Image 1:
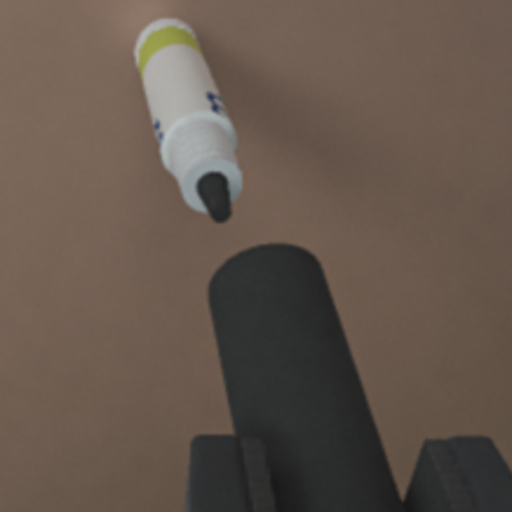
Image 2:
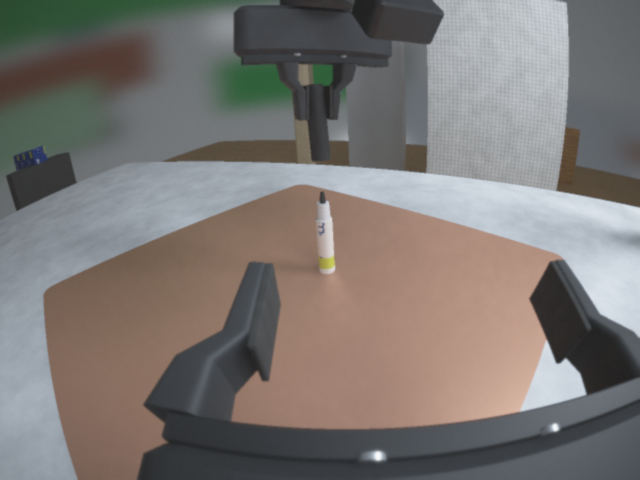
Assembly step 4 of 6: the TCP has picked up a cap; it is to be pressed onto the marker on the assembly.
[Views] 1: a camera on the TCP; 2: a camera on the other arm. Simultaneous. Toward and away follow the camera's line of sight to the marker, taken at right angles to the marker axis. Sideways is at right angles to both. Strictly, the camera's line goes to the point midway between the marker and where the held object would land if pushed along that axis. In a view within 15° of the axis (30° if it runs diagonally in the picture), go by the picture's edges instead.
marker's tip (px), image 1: [221, 213]
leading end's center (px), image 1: [264, 285]
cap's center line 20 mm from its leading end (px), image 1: [296, 406]
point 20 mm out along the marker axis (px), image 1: [245, 285]
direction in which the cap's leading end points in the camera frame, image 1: [-0.03, -0.75, 0.66]
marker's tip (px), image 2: [322, 191]
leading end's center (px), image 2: [321, 160]
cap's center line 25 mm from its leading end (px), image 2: [317, 127]
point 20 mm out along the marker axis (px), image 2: [320, 167]
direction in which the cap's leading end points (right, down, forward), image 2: [0.10, 0.94, 0.32]
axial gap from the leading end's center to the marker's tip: 27.4 mm
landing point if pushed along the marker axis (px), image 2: [323, 193]
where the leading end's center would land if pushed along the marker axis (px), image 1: [227, 185]

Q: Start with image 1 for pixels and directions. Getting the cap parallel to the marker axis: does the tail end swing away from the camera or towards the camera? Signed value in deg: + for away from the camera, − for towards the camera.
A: -8

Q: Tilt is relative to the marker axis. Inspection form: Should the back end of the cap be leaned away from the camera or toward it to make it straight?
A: The back end should be leaned 8° toward the camera.

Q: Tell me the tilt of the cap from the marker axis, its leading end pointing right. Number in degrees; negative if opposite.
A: +4

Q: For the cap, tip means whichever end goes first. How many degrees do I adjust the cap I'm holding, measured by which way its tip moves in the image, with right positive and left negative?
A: -4°

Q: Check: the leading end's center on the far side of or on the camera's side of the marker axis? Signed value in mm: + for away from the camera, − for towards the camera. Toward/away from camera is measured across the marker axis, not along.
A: -4.5

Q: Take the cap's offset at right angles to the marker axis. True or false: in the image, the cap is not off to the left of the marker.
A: True

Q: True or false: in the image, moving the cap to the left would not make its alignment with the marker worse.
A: True
